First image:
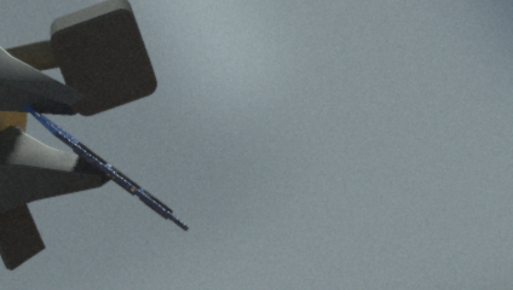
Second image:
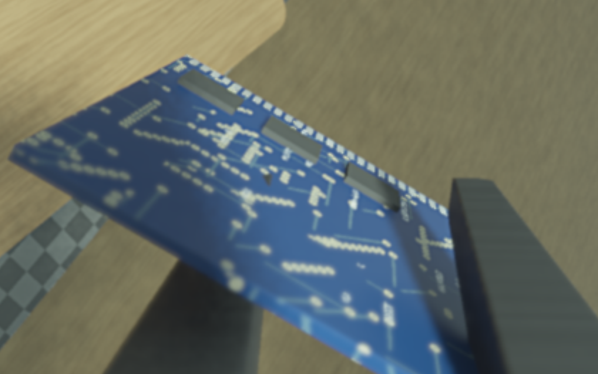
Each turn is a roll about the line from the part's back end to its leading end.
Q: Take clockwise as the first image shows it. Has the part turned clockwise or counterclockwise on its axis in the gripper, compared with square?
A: Counterclockwise
